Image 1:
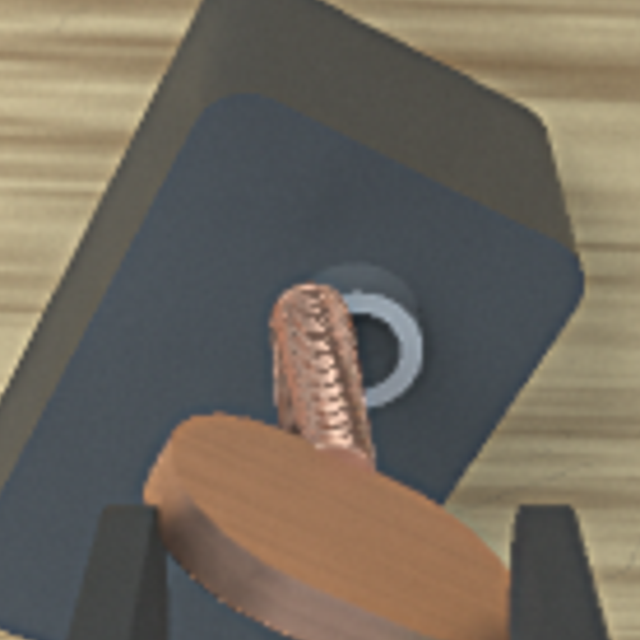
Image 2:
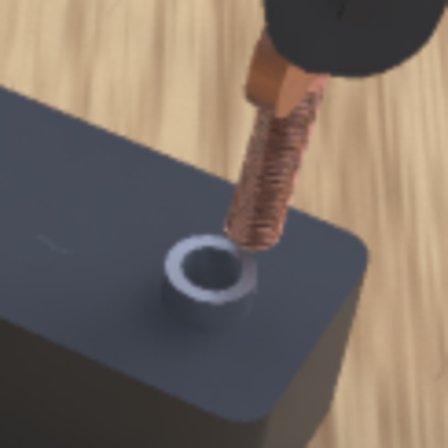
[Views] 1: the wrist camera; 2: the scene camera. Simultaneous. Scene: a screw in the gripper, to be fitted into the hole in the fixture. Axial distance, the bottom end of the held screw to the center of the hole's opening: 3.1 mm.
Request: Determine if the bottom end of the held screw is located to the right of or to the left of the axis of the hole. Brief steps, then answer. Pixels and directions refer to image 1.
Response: Tip at x=310, y=319, hole at x=356, y=352
Gap along the axis ≈ 3.1 mm
Pushed straight in, it lands at x=310, y=303
Its miss has a component of 44.2 px to the left
Scale that way ≈ 10.13 px/mm
Offset = 44.2 / 10.13 = 4.4 mm
Answer: left
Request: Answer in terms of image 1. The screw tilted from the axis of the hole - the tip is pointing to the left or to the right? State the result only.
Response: left
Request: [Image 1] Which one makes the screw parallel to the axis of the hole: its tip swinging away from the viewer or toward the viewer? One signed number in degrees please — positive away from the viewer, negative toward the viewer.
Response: -4
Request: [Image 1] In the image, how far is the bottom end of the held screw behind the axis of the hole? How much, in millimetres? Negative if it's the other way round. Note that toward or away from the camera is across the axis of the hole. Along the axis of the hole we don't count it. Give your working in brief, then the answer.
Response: Image 1: tip at x=310, y=319, hole at x=356, y=352
Image 2: tip at x=251, y=232, hole at x=211, y=268
Let g be the gap along the axis, d the offset away from image 1's camera, and s the offset to the right in image 1
s ≈ -4.4 mm
In image 1 it looks -3.4 mm out along the axis: 0.5 g + 0.86 d + 0.02 s = -3.4
In image 2 it looks 6.1 mm out along the axis: 0.71 g - 0.15 d - 0.69 s = 6.1
Solving: g = 3.1 mm, d = -5.7 mm
Answer: -5.7
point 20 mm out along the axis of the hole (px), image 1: x=363, y=463
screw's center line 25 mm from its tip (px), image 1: x=326, y=446
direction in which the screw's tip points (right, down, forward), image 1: [-0.07, -0.55, 0.83]
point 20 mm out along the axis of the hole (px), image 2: x=230, y=164
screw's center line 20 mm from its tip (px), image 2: x=282, y=131
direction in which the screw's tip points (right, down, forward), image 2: [-0.12, 0.60, 0.79]
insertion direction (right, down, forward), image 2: [-0.05, 0.64, 0.77]
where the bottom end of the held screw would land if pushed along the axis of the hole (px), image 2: x=248, y=247
